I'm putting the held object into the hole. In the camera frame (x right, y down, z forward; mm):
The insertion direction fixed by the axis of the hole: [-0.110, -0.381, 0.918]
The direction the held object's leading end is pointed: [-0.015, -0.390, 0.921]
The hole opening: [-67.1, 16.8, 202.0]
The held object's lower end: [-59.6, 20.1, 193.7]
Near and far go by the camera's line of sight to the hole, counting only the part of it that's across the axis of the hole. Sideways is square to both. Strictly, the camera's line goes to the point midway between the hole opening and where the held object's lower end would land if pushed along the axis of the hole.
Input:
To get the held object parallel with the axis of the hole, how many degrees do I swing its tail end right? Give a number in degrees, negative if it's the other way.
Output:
4.8

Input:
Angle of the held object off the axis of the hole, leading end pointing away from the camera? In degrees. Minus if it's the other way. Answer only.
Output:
-2.7

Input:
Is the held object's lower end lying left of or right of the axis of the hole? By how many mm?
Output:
5.8 mm right

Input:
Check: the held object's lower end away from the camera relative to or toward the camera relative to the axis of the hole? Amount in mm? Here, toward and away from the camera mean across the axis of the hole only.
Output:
2.8 mm toward
